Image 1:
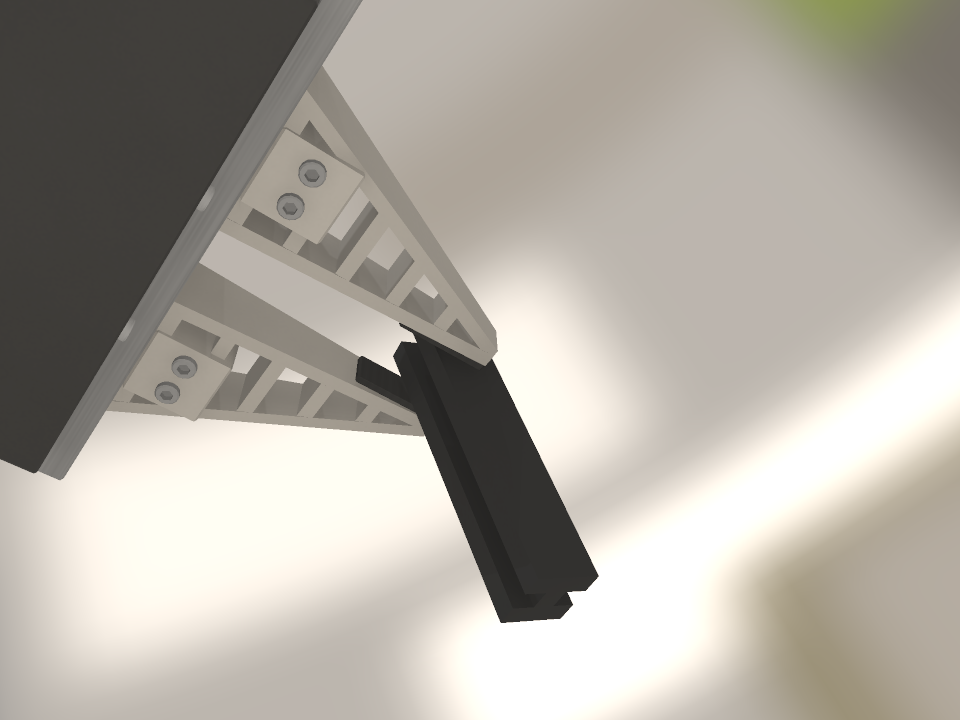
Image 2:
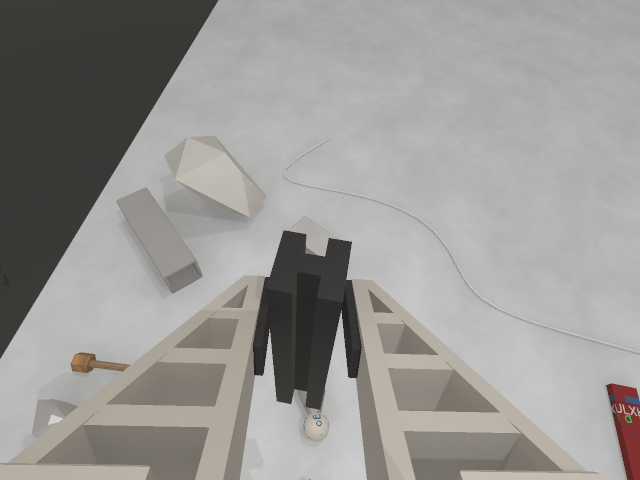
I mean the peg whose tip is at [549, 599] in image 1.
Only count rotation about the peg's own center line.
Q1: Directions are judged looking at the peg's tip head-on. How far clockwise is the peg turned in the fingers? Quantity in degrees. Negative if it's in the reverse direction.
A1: -9

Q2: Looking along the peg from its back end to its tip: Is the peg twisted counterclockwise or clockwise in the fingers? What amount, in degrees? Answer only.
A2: Clockwise, 9°
